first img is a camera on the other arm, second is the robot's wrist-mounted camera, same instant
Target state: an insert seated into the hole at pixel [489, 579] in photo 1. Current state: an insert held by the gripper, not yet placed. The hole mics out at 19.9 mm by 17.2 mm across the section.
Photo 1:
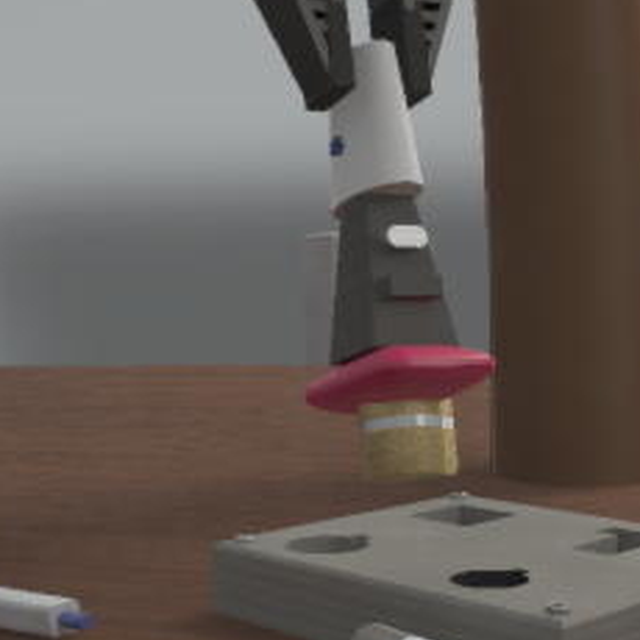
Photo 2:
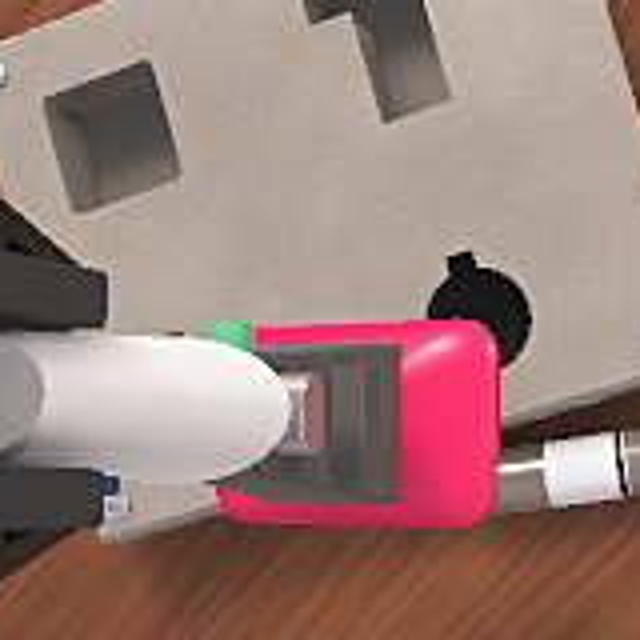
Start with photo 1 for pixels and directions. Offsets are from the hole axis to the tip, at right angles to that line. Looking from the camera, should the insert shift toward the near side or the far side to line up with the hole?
Far side
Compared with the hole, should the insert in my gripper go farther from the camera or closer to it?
It should go farther from the camera.
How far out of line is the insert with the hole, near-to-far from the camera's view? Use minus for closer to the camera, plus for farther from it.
-4.9 mm
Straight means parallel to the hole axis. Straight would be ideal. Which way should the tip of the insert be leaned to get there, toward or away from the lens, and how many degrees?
Away from the lens, 13.6°
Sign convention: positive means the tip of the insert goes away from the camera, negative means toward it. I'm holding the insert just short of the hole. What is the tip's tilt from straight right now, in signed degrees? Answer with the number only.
-13.6
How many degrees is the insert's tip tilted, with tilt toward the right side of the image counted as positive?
5.6°
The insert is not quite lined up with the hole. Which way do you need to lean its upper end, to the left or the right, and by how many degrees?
To the right, 5.6°
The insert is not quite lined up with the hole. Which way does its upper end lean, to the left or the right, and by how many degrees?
To the left, 5.6°
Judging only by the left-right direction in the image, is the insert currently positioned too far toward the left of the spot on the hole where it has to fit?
Yes
